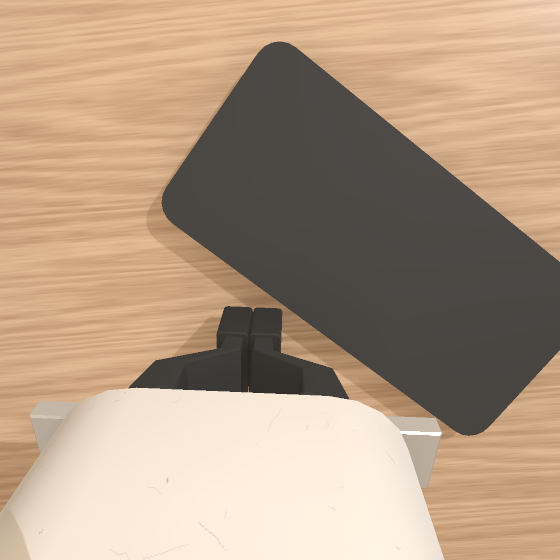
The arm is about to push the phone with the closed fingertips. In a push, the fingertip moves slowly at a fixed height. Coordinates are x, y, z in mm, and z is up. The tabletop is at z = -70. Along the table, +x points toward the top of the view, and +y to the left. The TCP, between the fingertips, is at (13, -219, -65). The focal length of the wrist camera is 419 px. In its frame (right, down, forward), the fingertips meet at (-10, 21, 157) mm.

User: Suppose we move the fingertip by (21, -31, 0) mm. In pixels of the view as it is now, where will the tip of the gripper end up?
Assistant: (338, 281)

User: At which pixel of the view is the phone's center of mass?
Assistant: (379, 253)

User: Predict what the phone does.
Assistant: It slides along with almost no turn.

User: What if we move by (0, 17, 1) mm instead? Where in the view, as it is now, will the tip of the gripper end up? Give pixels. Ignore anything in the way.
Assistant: (205, 337)

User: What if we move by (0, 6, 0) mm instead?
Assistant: (237, 336)

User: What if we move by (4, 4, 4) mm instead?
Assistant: (240, 329)

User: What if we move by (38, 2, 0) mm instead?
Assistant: (246, 235)

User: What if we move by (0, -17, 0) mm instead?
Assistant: (299, 335)
